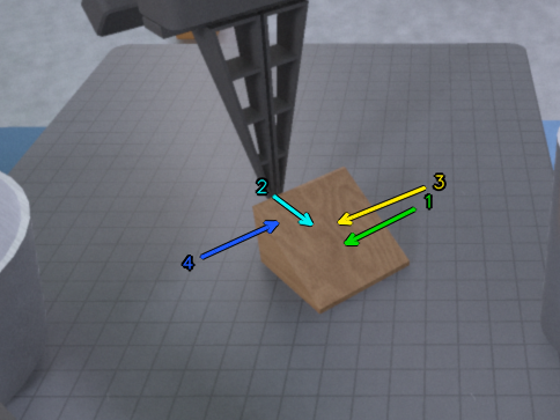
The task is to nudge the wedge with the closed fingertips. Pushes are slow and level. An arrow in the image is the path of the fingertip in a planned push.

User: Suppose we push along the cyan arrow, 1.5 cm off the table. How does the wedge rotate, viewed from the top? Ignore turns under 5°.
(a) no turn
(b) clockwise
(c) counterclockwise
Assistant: a
